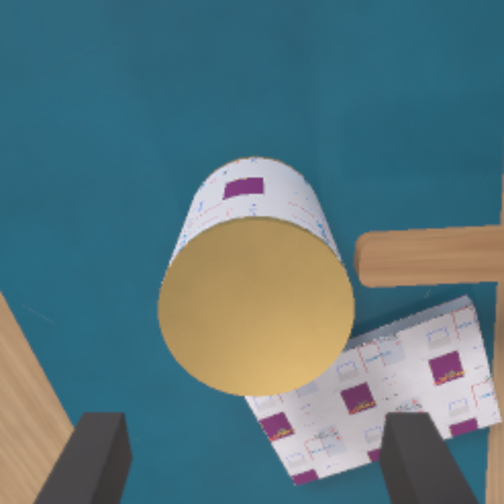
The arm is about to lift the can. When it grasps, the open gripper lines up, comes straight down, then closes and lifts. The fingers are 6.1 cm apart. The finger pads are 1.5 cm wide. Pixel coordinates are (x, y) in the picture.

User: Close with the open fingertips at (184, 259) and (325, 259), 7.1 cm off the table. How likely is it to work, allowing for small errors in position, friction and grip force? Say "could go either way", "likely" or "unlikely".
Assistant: unlikely
